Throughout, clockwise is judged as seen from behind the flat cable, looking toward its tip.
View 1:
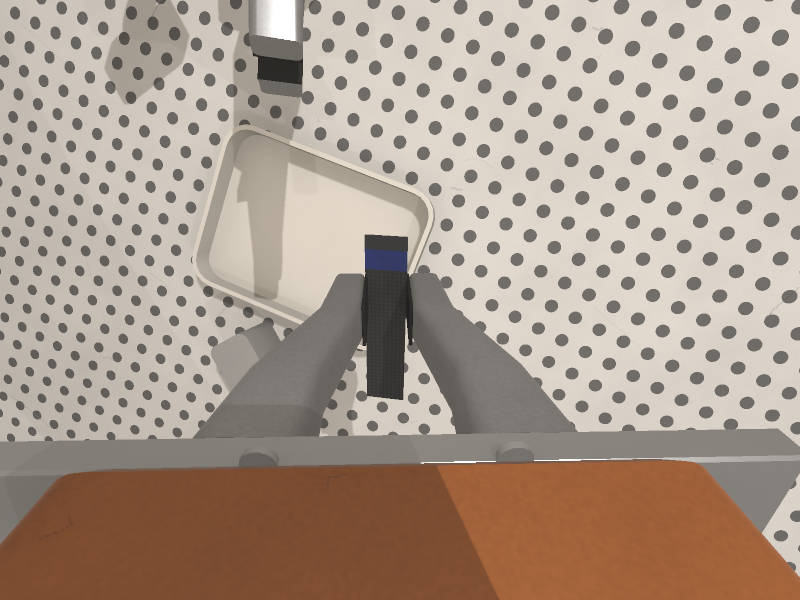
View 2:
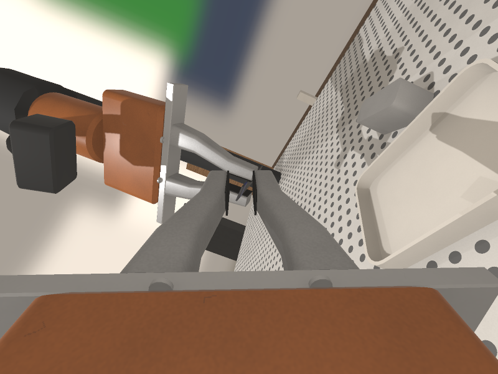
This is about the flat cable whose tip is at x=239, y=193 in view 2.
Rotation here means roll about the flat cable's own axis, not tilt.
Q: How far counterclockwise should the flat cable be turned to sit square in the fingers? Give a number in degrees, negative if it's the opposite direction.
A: -10.8
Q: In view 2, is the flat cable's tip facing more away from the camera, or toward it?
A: toward
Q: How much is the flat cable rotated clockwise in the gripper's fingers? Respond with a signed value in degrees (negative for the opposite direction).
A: -10.8
